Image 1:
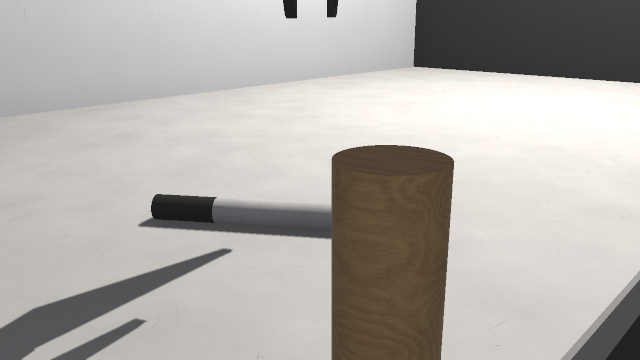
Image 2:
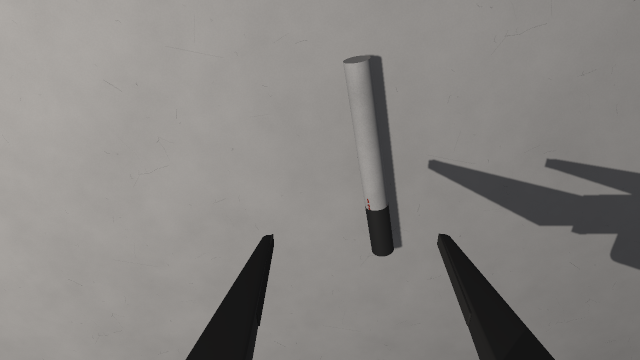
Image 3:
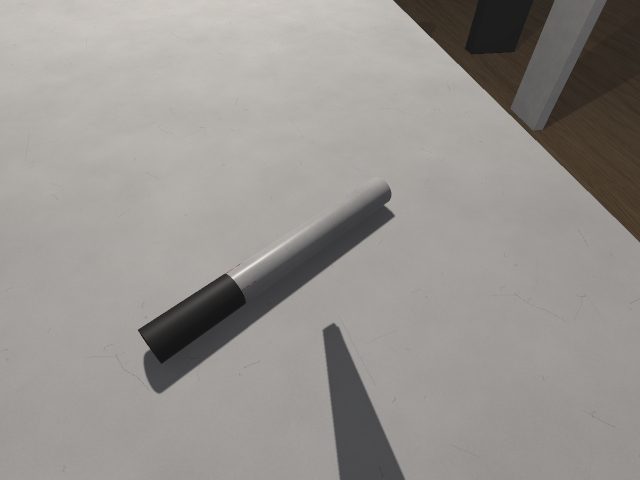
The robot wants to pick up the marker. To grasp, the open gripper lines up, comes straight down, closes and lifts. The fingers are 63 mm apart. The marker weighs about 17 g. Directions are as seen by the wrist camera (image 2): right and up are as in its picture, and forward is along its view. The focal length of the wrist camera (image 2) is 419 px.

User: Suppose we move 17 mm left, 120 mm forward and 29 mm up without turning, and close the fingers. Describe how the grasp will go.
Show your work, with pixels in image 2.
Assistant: Open fingertips: (268, 171) and (362, 170)
Their height above the table: 5 mm
Way in: a finger hits the marker at (367, 175).
Answer: A finger hits the marker on the way in.
